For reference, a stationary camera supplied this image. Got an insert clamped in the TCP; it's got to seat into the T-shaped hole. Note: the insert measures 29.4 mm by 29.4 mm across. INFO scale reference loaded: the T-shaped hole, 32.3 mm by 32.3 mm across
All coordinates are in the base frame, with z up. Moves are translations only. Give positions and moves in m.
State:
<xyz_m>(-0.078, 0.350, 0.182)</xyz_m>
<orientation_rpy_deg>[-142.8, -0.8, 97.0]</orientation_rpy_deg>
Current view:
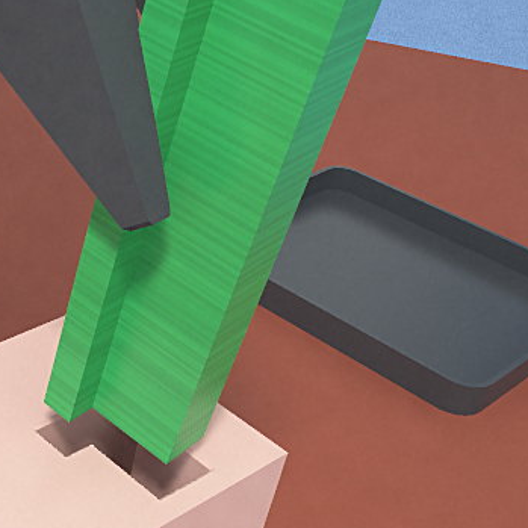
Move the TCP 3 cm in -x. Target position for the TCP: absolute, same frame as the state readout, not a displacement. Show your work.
Now at (-0.078, 0.350, 0.182)
Move by (-0.030, 0.000, 0.000)
x: -0.078 - 0.030 = -0.108
y: 0.350 + 0.000 = 0.350
z: 0.182 + 0.000 = 0.182
Answer: (-0.108, 0.350, 0.182)
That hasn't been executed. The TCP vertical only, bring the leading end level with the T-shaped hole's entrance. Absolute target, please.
(-0.078, 0.350, 0.175)
